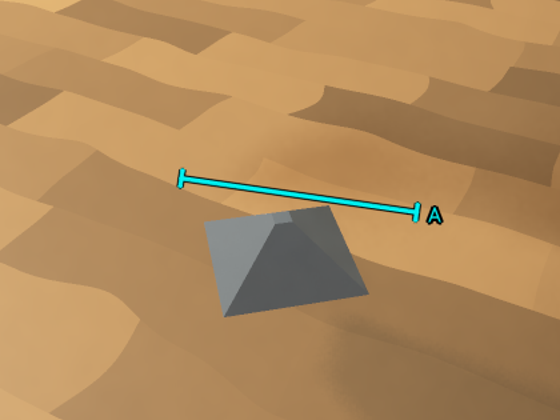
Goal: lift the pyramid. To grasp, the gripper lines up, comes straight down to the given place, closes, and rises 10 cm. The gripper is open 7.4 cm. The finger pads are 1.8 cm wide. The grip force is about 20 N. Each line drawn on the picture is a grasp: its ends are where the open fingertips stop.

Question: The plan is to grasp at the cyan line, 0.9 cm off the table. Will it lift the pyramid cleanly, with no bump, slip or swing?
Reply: No
